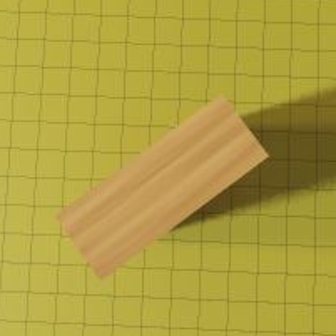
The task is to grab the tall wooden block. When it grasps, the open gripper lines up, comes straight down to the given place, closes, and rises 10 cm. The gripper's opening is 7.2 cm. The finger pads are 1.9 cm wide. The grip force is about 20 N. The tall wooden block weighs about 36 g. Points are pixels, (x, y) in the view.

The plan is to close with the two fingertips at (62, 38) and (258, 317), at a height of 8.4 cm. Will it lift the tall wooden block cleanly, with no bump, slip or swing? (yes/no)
yes
